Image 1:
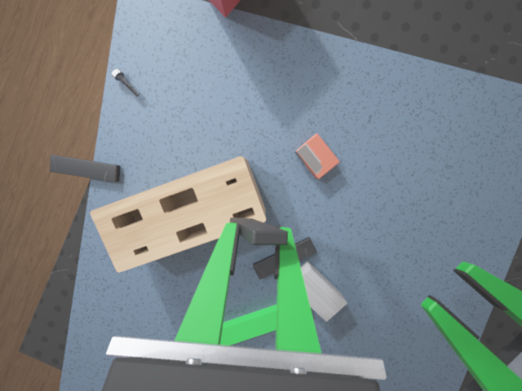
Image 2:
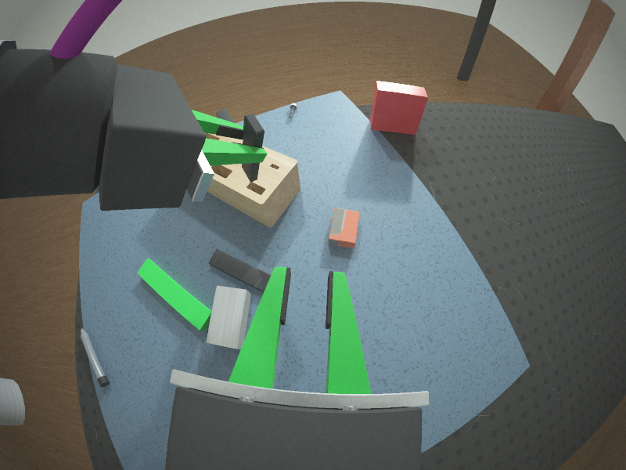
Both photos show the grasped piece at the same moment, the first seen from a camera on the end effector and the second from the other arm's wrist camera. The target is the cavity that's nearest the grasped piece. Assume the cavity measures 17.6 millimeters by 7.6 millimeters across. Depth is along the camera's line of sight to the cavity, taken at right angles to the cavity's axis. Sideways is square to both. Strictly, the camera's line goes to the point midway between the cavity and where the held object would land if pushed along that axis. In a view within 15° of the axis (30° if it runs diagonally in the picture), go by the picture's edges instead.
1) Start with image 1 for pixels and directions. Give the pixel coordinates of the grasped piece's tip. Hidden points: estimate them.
(240, 222)
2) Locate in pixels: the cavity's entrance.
(243, 214)
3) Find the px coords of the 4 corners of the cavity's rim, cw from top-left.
(231, 214), (252, 206), (255, 215), (235, 222)
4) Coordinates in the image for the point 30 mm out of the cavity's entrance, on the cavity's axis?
(239, 224)
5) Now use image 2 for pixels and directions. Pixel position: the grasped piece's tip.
(249, 173)
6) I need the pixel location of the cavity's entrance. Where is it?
(255, 188)
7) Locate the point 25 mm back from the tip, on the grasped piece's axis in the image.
(250, 157)
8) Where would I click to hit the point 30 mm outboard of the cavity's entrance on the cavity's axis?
(247, 166)
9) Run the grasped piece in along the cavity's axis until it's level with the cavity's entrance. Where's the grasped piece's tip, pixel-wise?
(255, 188)
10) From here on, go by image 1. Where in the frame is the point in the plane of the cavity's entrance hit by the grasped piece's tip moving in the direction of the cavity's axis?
(243, 215)
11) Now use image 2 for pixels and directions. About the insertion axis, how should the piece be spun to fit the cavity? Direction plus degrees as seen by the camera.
CCW 24.6°
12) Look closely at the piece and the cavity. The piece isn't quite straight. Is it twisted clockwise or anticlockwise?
clockwise
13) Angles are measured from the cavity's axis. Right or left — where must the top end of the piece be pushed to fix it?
It must be pushed to the left.
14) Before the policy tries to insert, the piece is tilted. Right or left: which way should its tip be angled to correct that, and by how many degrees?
Right, 11.7 degrees
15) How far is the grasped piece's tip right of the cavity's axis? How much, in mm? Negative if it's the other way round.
-1
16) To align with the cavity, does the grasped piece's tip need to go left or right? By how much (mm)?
1 mm right
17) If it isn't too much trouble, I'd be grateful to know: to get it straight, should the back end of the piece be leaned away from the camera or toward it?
Away
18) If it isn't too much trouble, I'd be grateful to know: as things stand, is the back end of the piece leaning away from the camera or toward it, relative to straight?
Toward
